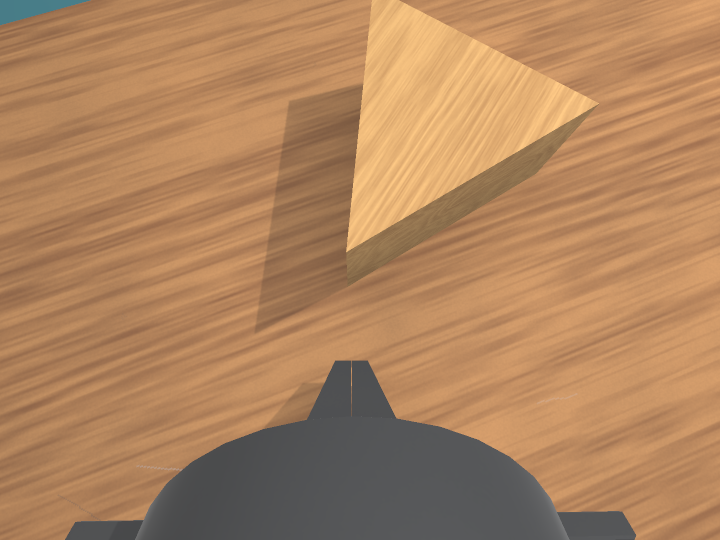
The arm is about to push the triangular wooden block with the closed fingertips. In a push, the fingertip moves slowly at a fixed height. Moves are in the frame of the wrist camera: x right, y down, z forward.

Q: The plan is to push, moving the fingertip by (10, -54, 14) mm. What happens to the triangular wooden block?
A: It slides, and turns clockwise by about 25° (seen from above).

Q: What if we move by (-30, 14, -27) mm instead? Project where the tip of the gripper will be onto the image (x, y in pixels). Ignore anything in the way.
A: (233, 463)
